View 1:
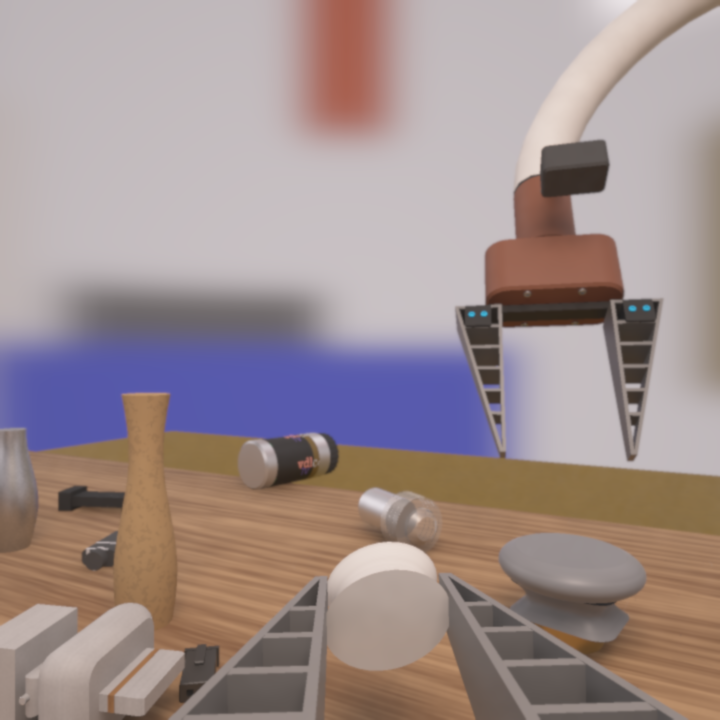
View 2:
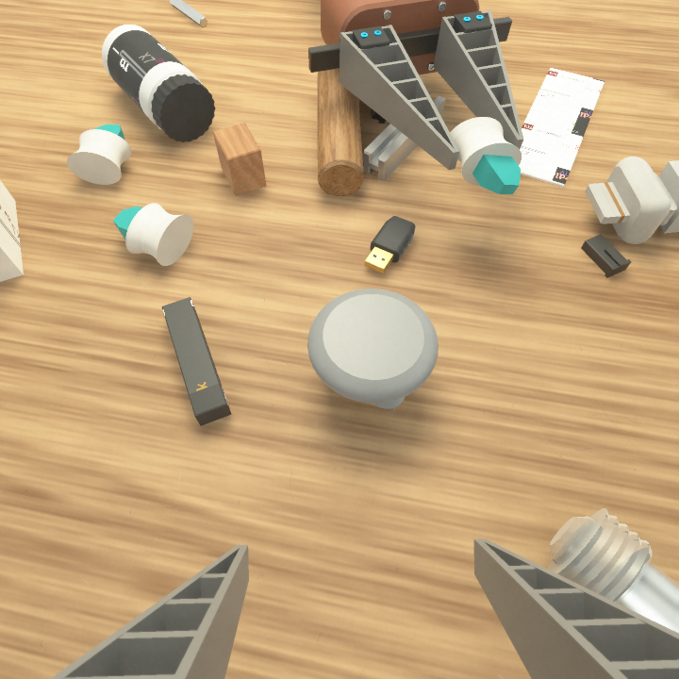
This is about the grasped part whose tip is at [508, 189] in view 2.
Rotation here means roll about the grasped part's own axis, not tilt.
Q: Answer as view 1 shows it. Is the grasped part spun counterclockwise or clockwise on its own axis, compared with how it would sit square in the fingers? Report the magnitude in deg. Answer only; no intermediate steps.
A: counterclockwise, 16 deg

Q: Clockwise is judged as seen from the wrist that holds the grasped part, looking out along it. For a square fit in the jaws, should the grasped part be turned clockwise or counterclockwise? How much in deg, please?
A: clockwise, 16 deg

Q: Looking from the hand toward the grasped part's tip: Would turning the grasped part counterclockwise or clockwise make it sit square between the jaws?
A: clockwise
